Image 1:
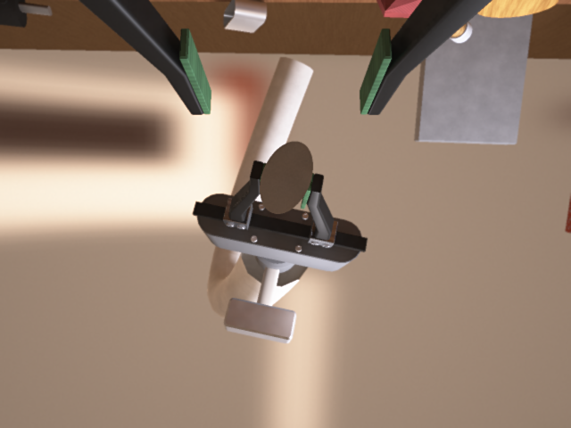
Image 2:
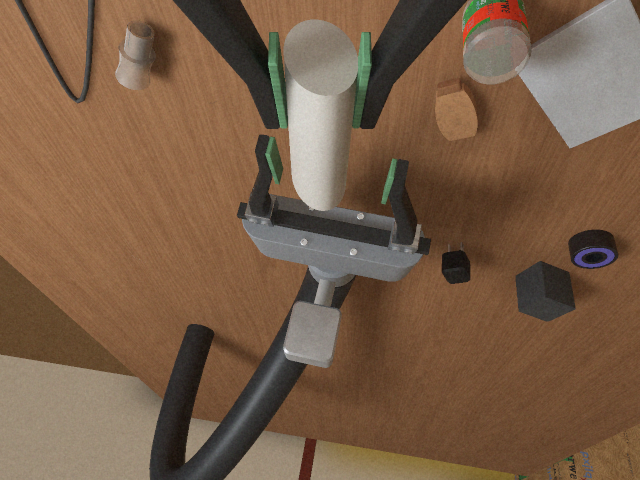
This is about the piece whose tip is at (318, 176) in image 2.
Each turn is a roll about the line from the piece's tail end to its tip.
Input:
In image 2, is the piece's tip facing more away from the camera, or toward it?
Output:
Away
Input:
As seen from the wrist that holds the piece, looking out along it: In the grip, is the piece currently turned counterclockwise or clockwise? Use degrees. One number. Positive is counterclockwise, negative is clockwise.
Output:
10.6
